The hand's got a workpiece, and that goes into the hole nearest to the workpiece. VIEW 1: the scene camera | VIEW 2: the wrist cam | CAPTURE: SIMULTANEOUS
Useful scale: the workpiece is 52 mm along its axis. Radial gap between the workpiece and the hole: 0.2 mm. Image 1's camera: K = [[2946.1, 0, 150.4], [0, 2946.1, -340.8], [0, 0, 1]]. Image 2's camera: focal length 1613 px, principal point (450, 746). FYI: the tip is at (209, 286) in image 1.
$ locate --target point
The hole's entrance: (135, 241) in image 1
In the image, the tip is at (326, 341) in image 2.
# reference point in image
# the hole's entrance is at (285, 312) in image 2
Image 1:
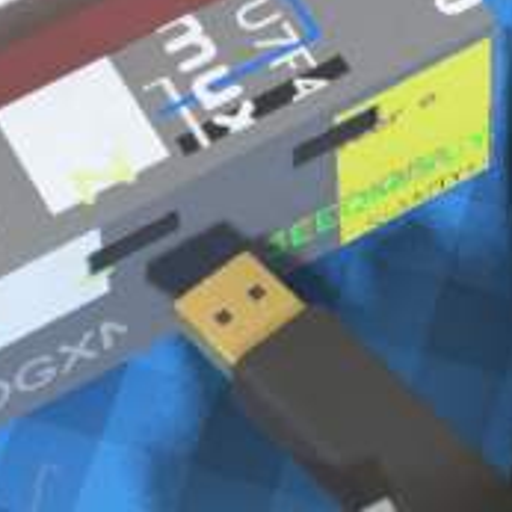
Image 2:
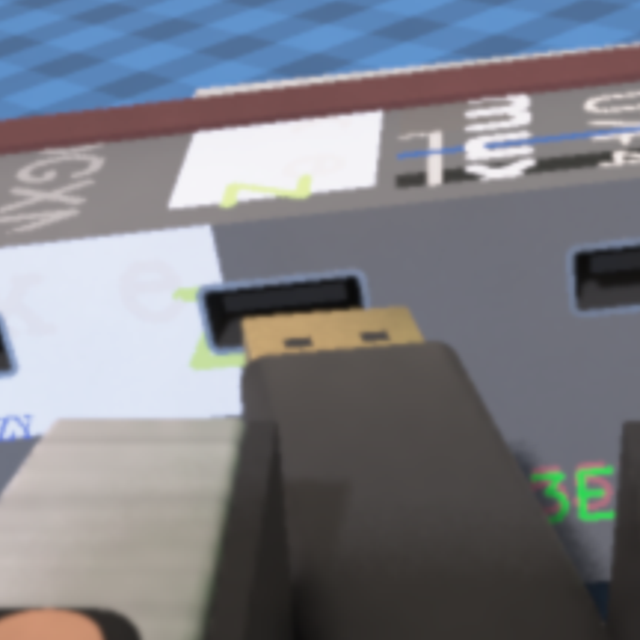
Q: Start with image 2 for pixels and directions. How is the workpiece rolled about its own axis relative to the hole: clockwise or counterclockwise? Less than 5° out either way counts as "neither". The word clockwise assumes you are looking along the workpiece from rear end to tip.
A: clockwise
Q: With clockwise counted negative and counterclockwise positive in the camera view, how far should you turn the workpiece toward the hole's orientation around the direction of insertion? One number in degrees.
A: +6°
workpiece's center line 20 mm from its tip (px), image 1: (319, 392)
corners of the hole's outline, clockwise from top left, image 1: (89, 255), (177, 209), (179, 228), (93, 274)
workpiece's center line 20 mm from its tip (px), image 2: (370, 457)
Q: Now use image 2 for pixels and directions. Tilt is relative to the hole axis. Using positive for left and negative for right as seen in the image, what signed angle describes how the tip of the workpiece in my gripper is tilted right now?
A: 10°
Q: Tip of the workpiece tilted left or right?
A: Left
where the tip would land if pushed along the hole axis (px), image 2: (335, 275)
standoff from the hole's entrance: 11.4 mm
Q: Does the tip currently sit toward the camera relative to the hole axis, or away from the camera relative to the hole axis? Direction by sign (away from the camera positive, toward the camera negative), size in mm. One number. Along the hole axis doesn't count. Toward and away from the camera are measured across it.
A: -3.9
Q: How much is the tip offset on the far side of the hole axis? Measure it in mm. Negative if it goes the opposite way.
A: -3.9
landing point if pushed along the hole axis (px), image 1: (164, 215)
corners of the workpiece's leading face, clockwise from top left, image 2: (240, 317), (408, 304), (409, 364), (246, 378)
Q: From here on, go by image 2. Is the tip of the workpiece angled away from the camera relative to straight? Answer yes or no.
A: yes
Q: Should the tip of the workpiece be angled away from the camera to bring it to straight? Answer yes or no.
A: no
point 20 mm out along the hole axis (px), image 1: (213, 368)
